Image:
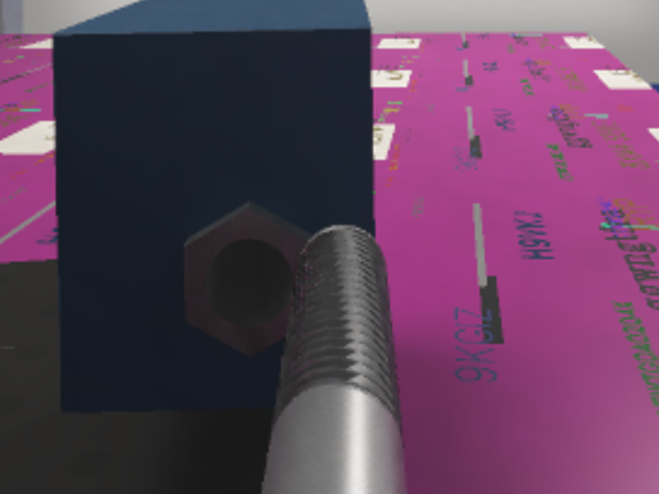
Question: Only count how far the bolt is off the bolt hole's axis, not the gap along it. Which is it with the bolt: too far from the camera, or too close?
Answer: Too close to the camera, 10 mm.
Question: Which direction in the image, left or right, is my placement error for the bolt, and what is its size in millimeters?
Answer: Right, 21 mm
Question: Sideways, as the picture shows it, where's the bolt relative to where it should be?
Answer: Too far right
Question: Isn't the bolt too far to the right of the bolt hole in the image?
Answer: Yes
